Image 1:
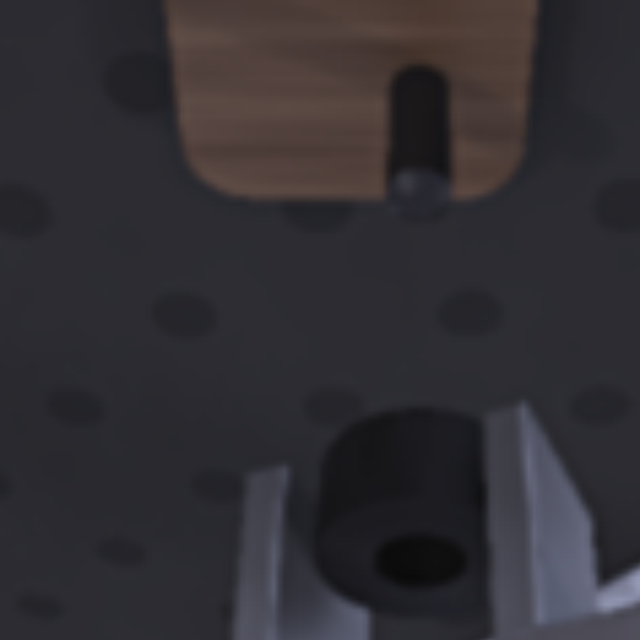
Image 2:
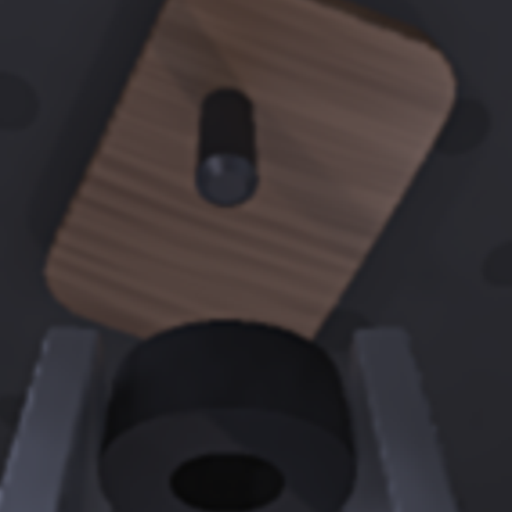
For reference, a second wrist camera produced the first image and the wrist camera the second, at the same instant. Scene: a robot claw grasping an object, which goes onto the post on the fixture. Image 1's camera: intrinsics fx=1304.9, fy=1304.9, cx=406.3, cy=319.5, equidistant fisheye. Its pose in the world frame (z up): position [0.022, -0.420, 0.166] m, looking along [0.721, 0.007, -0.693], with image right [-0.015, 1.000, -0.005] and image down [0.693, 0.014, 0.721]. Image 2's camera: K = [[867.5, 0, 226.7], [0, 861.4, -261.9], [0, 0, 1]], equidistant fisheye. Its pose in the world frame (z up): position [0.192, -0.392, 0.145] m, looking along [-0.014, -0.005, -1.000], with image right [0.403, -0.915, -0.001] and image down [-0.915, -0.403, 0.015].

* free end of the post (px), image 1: (419, 205)
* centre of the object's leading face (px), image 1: (421, 472)
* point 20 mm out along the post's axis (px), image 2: (226, 269)
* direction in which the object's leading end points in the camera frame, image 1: [0.02, -0.70, 0.72]
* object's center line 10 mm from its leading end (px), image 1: (420, 547)
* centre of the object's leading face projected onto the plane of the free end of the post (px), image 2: (227, 184)
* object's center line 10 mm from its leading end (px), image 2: (227, 469)
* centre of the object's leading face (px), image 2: (227, 395)
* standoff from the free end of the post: 43 mm
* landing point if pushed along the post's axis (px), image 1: (420, 208)
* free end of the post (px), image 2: (226, 188)
